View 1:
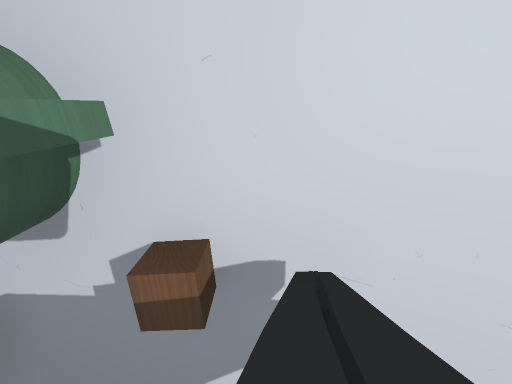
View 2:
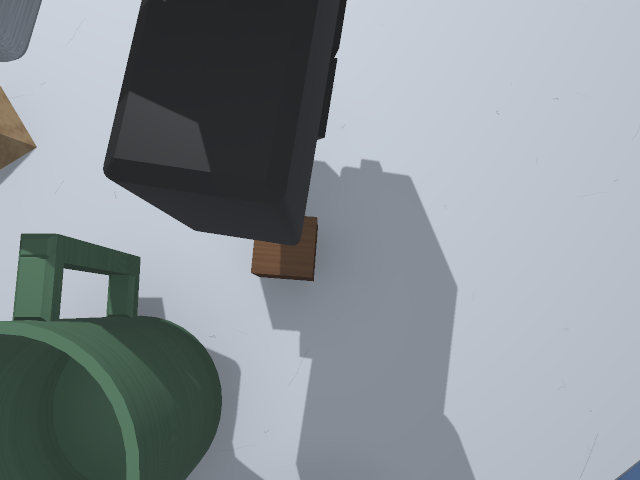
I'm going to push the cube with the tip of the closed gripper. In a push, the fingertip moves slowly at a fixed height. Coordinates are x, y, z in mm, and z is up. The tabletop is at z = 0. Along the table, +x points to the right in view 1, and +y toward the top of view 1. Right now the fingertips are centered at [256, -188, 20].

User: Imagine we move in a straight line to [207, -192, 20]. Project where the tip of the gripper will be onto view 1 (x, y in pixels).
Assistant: [197, 289]

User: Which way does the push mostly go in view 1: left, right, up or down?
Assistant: left

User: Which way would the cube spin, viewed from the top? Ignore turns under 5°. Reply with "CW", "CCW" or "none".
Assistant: none
